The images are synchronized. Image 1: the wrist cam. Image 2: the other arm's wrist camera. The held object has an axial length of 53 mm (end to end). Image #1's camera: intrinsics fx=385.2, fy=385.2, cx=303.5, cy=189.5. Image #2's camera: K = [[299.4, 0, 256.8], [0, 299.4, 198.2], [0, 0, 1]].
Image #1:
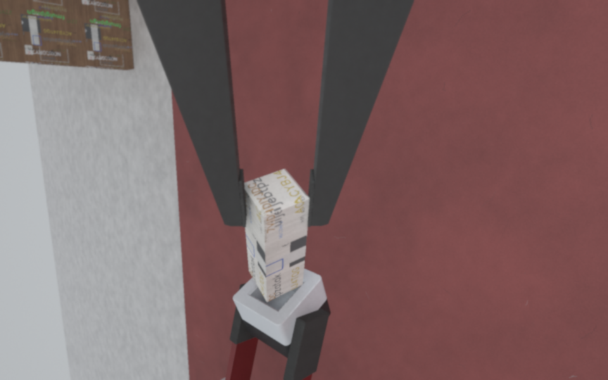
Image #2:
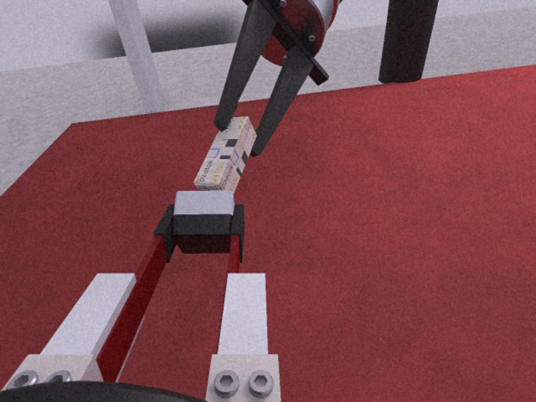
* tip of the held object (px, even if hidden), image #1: (275, 279)
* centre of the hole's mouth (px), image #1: (276, 287)
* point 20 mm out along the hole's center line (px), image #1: (264, 253)
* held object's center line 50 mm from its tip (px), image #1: (275, 195)
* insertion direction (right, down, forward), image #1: [0.21, 0.81, 0.55]
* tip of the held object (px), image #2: (211, 193)
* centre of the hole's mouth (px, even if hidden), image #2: (208, 203)
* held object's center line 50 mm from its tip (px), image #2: (240, 129)
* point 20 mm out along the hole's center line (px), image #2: (210, 173)
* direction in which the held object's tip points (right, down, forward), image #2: [-0.29, 0.83, -0.47]
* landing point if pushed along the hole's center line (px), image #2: (211, 203)
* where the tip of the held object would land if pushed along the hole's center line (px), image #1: (279, 289)

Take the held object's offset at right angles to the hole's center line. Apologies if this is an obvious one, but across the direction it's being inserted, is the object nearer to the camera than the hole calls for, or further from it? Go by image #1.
nearer

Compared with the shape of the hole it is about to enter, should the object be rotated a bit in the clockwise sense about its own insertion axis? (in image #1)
No

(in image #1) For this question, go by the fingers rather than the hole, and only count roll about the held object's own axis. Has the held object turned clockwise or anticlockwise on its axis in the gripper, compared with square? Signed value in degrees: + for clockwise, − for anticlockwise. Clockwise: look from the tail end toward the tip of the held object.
-28

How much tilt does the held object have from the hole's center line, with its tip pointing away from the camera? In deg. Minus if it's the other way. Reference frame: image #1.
15

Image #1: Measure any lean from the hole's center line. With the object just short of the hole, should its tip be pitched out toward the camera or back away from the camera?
Out toward the camera

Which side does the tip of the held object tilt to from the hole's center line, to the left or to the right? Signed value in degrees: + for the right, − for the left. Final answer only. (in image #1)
-11

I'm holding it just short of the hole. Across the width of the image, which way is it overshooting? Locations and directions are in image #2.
To the right.
